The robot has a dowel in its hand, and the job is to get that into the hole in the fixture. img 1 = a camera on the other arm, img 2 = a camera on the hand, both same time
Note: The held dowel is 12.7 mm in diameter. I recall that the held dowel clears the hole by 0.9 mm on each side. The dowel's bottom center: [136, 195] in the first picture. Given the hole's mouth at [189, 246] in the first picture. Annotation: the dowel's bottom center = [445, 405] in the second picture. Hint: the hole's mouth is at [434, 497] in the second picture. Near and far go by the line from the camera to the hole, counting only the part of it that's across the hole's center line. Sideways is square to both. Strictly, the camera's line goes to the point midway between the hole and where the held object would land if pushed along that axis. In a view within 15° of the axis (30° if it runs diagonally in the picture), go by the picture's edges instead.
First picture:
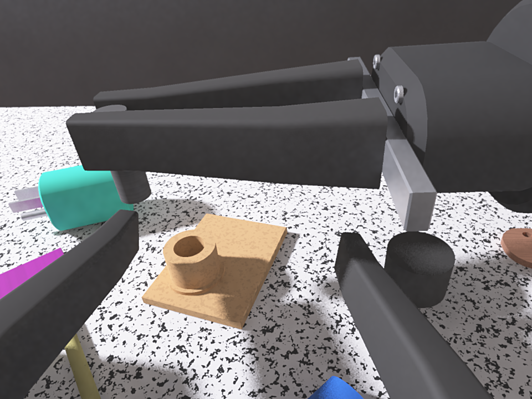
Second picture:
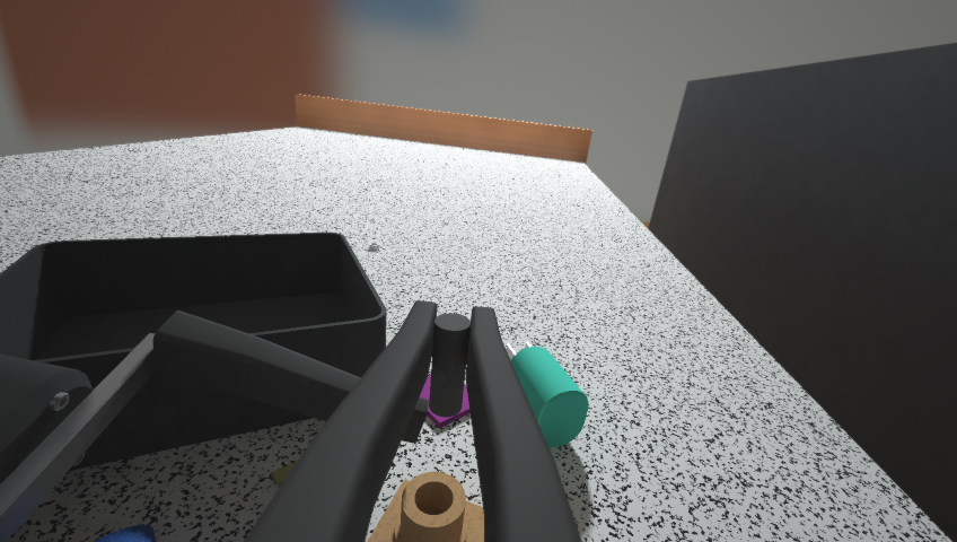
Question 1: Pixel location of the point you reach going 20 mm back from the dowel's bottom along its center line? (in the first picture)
[122, 152]
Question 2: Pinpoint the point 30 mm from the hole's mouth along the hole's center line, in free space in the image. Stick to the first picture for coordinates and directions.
[175, 191]
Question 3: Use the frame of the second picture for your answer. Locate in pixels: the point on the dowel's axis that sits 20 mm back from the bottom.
[449, 361]
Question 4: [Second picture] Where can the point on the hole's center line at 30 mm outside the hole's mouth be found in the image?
[439, 435]
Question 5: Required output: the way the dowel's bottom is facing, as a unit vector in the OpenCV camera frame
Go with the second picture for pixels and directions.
[-0.10, 0.92, 0.38]
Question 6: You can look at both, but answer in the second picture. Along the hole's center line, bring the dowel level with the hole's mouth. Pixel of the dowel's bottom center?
[440, 461]
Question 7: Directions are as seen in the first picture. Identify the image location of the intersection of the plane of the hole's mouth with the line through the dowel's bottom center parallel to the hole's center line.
[152, 245]
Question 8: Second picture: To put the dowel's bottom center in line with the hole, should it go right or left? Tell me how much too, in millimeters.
1.1 mm left
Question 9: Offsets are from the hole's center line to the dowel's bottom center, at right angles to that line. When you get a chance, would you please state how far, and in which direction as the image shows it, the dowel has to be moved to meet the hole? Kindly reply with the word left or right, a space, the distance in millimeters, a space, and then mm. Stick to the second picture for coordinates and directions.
left 1.1 mm
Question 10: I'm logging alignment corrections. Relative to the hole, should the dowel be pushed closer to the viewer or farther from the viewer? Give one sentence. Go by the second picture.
It should be pushed closer to the viewer.
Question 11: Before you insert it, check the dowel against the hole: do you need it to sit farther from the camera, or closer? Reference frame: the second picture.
Closer
